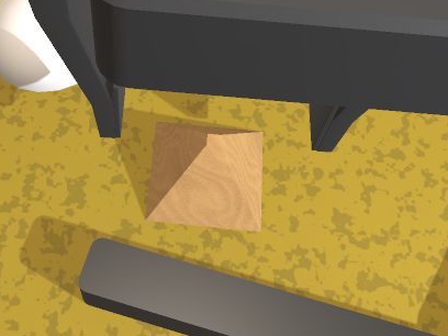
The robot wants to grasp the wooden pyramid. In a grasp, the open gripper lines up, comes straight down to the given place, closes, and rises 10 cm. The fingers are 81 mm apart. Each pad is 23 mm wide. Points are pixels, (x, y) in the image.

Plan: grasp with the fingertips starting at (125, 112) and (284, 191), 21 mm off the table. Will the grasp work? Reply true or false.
false
